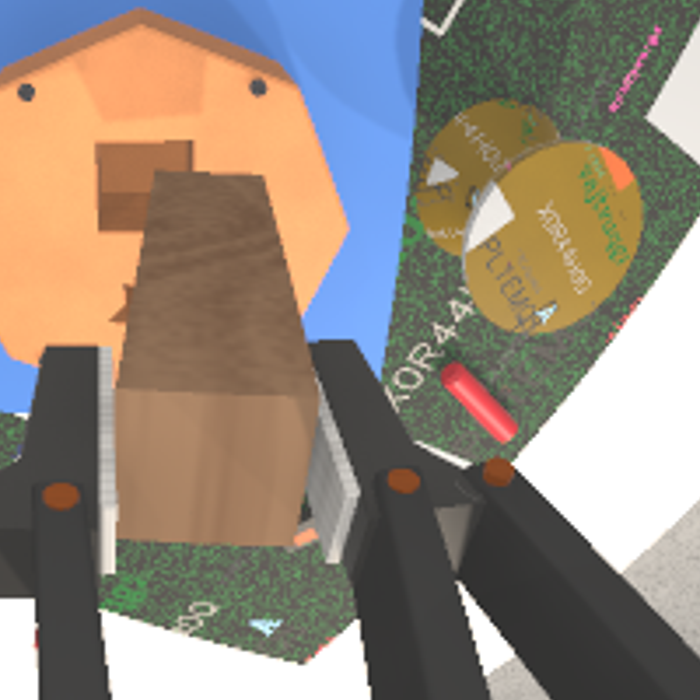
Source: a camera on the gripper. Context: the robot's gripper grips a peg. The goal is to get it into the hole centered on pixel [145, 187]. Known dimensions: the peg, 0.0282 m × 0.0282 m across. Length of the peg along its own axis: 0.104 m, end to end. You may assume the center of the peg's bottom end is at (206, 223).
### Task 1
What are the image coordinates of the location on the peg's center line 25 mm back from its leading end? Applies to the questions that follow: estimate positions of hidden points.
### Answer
(207, 260)
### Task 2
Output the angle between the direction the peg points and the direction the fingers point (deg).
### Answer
9
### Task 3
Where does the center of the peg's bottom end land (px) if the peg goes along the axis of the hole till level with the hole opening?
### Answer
(198, 185)
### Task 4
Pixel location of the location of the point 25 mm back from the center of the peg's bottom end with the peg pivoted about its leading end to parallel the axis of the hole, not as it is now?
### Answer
(215, 267)
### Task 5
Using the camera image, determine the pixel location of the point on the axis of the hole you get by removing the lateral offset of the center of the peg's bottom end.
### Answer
(146, 226)
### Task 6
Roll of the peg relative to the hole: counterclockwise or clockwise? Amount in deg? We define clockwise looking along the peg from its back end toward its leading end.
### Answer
2 degrees clockwise
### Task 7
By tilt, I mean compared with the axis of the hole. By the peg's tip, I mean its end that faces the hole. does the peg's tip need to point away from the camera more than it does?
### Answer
no
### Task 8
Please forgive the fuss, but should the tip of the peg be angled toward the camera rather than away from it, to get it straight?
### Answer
Yes
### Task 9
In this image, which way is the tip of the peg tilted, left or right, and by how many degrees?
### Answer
Right, 4 degrees
